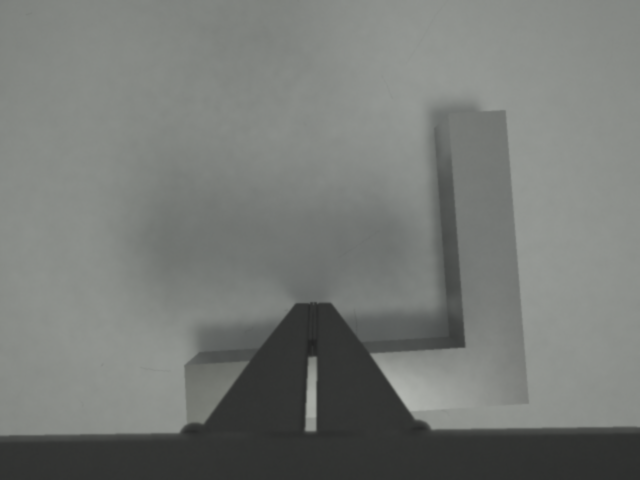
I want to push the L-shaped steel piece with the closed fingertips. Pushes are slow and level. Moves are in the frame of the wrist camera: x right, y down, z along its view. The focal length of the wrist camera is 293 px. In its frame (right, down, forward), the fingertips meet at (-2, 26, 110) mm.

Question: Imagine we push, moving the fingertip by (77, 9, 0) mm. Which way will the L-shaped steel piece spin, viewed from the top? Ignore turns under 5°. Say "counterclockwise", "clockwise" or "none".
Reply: none

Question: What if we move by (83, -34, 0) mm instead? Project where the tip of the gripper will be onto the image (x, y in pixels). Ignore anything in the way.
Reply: (534, 217)
